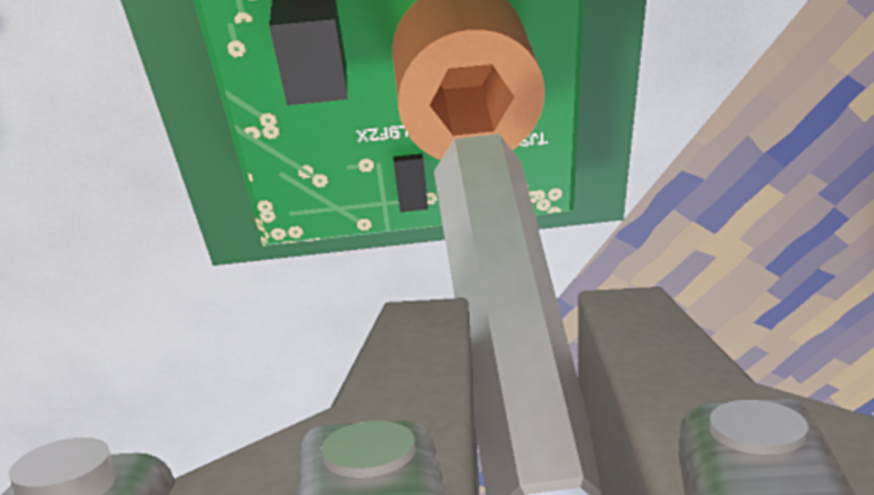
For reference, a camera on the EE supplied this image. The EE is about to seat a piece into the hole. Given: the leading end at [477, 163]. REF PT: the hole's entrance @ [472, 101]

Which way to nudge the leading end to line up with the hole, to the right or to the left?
Right
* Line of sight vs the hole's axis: 29.9 degrees

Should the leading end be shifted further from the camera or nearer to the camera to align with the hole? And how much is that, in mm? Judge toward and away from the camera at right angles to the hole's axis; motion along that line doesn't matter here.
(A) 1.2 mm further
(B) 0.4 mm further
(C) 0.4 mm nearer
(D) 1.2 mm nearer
D
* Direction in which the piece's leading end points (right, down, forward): [-0.13, -0.77, 0.62]

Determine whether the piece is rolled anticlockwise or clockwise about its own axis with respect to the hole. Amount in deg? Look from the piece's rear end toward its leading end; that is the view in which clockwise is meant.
0.0 degrees

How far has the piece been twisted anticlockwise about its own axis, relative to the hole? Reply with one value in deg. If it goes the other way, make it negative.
0.0
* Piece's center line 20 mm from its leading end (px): [507, 309]
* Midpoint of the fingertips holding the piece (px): [526, 395]

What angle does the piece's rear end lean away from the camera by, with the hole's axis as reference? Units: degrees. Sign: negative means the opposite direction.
6.3

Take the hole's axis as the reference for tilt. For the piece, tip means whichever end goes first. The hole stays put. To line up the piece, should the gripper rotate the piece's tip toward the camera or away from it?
Rotate the tip 6.3° away from the camera.
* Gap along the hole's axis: 10.3 mm
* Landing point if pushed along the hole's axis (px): [465, 112]
